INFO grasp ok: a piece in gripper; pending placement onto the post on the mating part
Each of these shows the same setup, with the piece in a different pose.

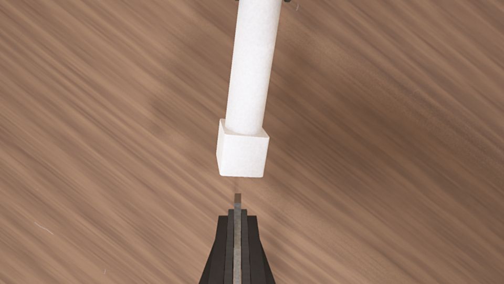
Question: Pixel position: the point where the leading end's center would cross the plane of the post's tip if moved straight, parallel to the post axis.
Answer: (237, 197)

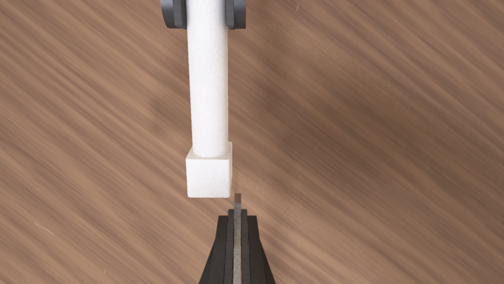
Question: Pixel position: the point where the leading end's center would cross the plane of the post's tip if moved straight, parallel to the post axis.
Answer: (212, 195)

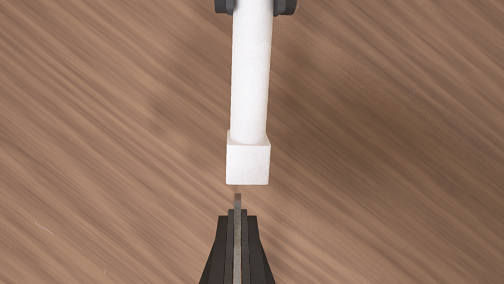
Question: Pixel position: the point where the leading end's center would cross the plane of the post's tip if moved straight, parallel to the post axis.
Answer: (245, 194)

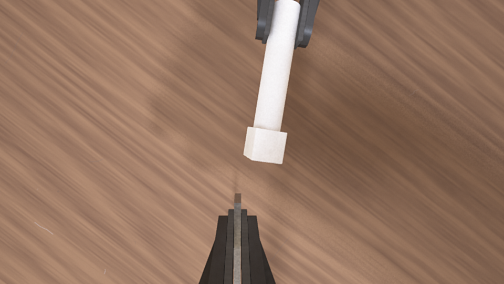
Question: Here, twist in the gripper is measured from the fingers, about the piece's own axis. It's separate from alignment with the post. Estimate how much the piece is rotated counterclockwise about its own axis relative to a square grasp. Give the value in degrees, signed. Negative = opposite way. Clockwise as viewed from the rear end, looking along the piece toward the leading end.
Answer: +10.1
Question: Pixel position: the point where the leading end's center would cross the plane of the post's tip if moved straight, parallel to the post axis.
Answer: (261, 166)

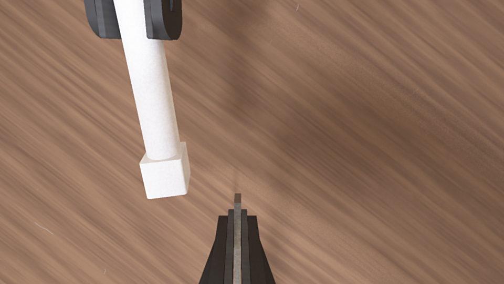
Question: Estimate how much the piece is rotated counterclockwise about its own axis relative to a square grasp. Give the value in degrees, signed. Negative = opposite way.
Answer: +17.2
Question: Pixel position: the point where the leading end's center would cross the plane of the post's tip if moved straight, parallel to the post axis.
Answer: (170, 187)

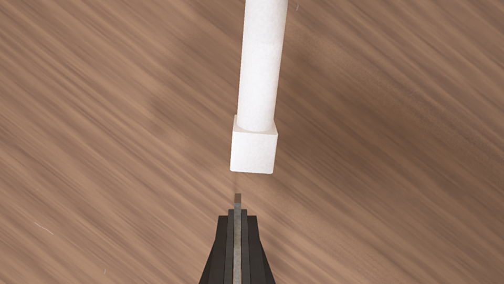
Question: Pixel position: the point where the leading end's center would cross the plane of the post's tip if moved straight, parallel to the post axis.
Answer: (250, 194)
